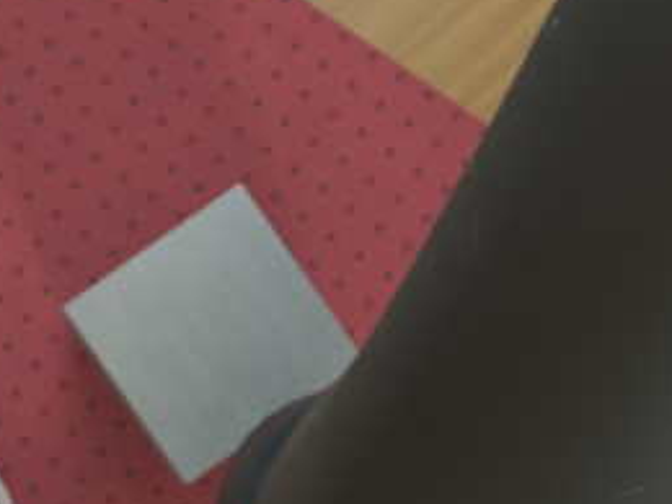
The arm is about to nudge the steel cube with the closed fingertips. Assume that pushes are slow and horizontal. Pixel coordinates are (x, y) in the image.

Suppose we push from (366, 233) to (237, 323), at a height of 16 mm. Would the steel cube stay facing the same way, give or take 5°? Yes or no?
Yes
